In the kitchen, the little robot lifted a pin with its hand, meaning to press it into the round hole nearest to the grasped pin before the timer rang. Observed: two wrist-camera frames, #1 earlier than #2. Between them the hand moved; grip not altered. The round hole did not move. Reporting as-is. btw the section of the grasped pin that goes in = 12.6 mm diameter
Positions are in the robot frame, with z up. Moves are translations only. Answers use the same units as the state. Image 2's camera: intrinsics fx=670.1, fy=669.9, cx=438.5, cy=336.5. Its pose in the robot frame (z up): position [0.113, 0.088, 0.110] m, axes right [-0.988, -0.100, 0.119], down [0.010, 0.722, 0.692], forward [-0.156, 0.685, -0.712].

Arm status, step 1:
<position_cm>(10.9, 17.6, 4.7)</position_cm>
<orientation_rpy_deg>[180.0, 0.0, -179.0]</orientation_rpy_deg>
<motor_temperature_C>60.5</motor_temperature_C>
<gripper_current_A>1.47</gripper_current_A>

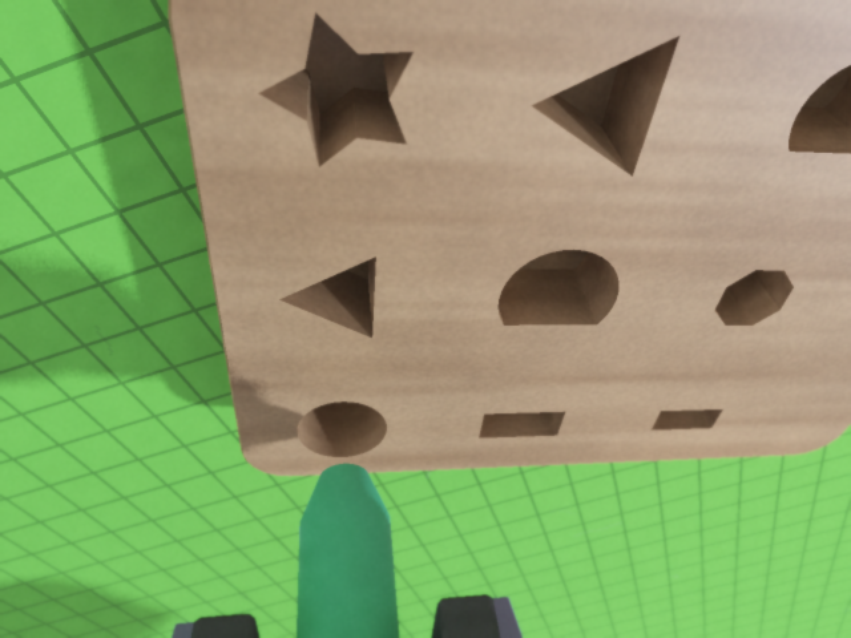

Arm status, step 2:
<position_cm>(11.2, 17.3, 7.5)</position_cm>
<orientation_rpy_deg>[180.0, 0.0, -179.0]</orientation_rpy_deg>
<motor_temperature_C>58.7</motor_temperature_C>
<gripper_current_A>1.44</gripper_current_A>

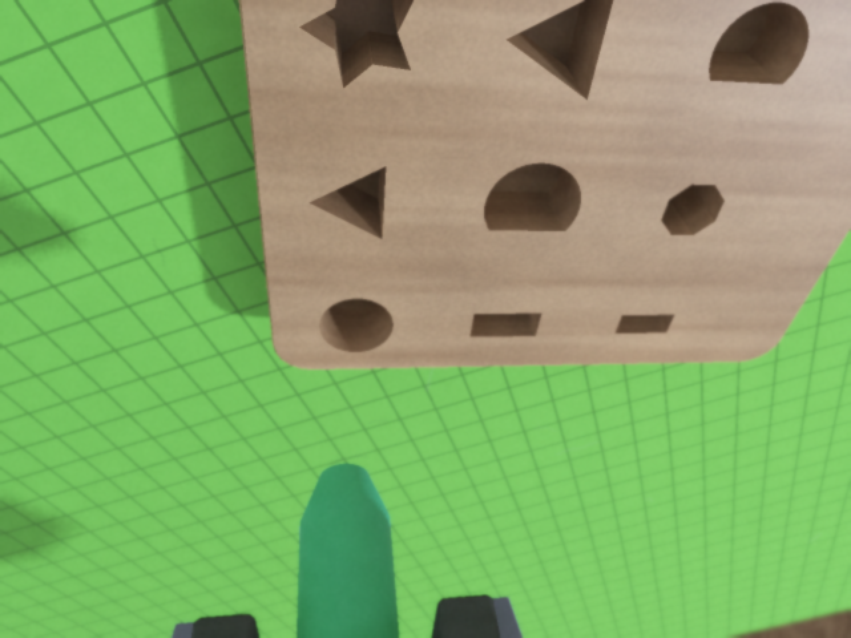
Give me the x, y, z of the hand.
(11.2, 17.3, 7.5)
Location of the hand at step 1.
(10.9, 17.6, 4.7)
